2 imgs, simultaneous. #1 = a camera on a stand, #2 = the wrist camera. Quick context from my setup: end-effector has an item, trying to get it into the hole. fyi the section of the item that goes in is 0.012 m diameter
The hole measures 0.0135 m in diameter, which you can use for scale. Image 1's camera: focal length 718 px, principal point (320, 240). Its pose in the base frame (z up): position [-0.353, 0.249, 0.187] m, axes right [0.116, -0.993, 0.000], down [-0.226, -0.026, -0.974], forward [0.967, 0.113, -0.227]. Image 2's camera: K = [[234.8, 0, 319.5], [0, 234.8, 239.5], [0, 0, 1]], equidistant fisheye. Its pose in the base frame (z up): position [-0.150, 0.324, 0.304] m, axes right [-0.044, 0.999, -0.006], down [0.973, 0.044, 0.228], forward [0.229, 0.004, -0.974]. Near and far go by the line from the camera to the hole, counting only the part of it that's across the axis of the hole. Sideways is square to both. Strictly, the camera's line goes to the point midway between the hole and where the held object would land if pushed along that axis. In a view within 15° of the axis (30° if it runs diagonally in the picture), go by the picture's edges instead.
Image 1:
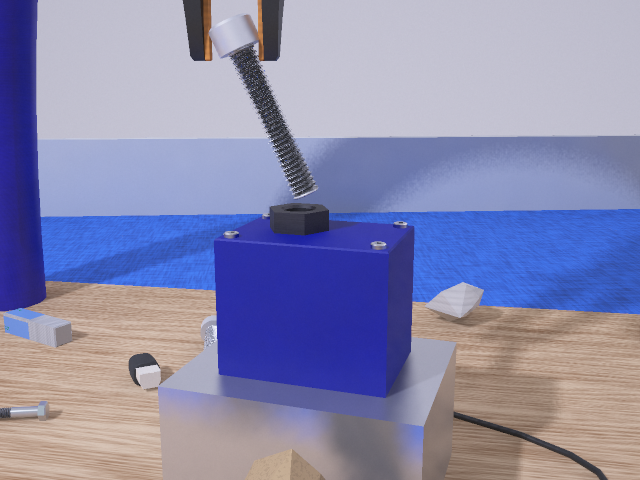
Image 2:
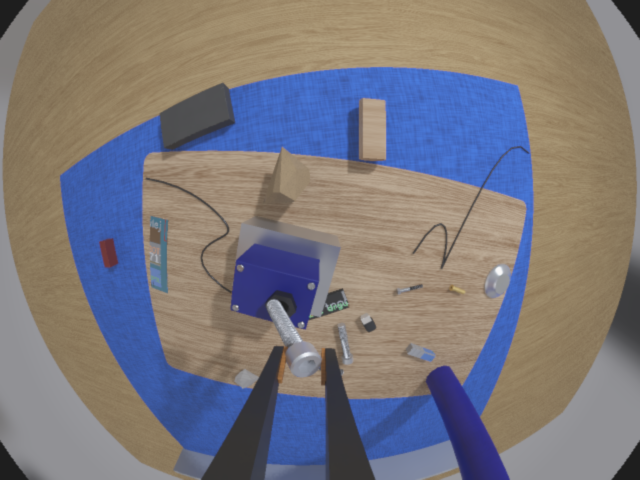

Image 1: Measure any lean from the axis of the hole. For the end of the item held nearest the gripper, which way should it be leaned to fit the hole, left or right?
right
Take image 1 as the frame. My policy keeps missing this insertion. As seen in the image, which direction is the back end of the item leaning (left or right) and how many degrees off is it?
Left, 24 degrees
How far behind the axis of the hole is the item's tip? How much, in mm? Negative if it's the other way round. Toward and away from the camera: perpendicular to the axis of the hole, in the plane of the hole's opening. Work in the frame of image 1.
-7.0
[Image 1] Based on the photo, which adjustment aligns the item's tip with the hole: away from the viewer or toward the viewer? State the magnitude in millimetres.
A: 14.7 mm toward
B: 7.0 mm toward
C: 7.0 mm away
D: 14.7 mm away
C
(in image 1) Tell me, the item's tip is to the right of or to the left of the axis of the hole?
Right
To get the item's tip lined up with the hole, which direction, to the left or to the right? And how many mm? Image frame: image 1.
Left, 3.4 mm
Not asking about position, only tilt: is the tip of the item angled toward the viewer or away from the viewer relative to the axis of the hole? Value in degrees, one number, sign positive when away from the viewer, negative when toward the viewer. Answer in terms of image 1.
-2
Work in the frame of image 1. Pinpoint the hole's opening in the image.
(298, 208)
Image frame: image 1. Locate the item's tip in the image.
(306, 194)
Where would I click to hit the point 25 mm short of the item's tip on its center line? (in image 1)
(282, 140)
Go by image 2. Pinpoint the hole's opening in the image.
(280, 308)
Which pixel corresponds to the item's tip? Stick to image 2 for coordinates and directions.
(273, 305)
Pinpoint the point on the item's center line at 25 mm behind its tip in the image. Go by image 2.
(281, 320)
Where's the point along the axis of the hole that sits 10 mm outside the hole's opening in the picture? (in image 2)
(278, 314)
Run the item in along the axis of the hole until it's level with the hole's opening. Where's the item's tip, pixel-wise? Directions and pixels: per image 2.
(275, 301)
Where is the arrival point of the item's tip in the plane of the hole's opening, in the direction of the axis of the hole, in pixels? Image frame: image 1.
(306, 211)
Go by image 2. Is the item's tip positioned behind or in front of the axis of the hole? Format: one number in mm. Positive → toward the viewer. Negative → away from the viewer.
4.7
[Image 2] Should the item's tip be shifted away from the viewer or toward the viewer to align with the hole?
Away
